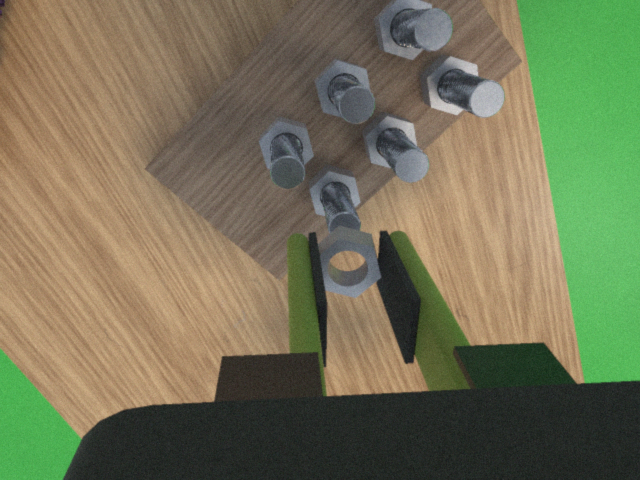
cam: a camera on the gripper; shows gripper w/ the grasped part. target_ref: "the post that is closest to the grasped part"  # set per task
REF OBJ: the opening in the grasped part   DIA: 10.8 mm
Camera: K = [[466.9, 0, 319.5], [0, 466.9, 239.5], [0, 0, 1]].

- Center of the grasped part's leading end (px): [347, 254]
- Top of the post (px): [344, 227]
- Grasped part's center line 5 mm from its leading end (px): [347, 262]
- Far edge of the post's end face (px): [348, 241]
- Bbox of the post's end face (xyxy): [328, 212, 360, 242]
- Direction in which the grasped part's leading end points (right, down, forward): [0.04, -0.43, 0.90]
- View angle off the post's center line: 24.9 degrees
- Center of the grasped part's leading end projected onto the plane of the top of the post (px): [343, 240]
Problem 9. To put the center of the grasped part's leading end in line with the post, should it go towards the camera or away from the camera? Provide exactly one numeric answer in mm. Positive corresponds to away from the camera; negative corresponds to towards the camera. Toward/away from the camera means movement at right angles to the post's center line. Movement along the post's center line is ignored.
-4.0
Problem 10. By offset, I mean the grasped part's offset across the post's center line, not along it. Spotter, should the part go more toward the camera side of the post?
Yes
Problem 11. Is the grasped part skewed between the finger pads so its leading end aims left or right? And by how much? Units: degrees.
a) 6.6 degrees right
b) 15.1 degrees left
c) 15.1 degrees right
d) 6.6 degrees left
a
